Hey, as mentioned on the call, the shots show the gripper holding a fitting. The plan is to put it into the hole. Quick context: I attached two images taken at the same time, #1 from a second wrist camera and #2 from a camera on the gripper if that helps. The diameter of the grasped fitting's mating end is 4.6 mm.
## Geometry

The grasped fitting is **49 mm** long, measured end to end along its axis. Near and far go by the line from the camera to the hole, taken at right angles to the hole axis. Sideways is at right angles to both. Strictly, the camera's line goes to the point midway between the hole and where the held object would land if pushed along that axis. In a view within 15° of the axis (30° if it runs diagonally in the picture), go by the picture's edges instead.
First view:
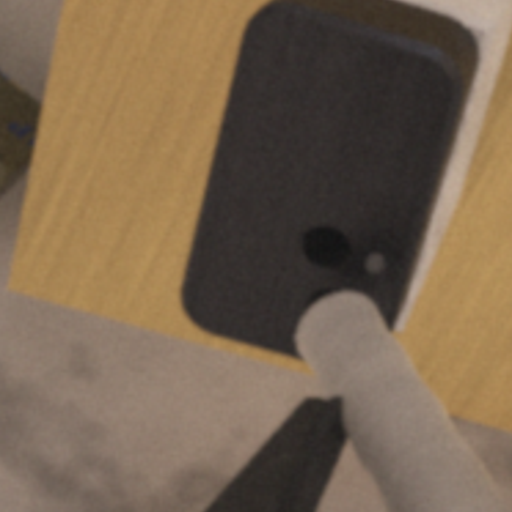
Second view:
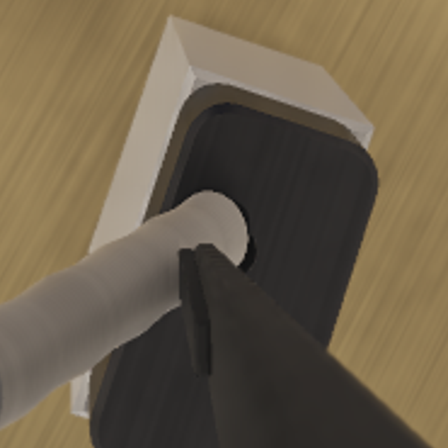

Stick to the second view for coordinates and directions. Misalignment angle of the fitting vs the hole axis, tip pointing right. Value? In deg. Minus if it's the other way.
+30

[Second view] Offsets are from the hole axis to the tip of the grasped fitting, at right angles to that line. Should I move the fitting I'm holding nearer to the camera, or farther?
I should move it farther.

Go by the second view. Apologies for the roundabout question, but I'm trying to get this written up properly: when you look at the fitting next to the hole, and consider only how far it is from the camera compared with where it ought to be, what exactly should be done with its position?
Move it farther from the camera

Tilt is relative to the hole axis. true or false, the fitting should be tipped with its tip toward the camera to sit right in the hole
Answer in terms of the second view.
true

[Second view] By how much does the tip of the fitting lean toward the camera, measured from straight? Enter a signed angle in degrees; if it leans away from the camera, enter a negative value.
-14°
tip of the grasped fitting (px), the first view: x=322, y=302
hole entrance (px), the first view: x=325, y=248
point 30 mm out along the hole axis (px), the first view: x=219, y=421
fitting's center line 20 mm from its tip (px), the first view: x=383, y=402
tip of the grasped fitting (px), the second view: x=235, y=218
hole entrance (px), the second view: x=233, y=252
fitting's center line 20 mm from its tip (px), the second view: x=146, y=273
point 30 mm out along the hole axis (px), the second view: x=272, y=368
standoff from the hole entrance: 3.3 mm
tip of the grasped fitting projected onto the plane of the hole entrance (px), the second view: x=232, y=208
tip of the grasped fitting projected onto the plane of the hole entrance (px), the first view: x=331, y=286

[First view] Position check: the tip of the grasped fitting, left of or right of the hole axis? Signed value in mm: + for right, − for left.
+2.6
